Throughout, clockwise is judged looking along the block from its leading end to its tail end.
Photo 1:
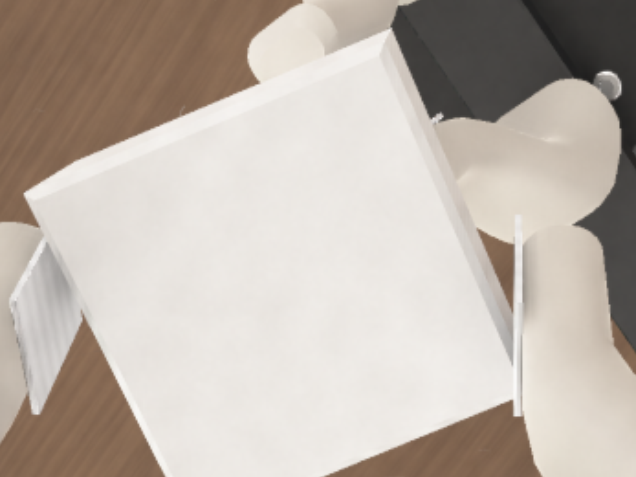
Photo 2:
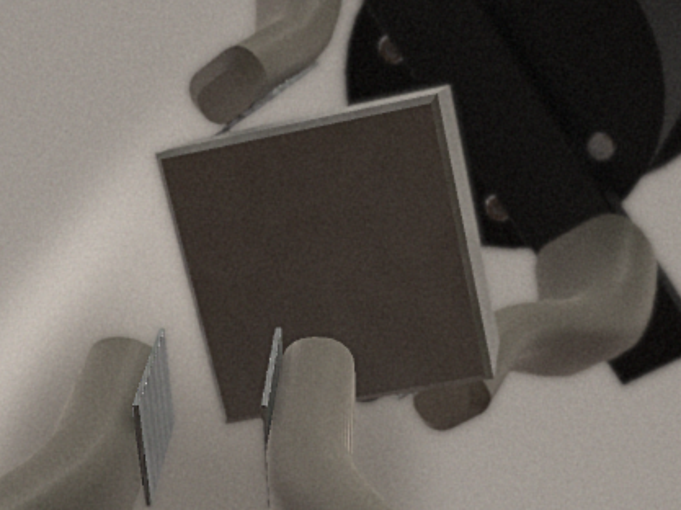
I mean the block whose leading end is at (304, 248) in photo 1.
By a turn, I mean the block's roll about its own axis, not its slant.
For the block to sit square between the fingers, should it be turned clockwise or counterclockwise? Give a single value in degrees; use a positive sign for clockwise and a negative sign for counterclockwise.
-23
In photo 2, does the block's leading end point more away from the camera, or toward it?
Toward
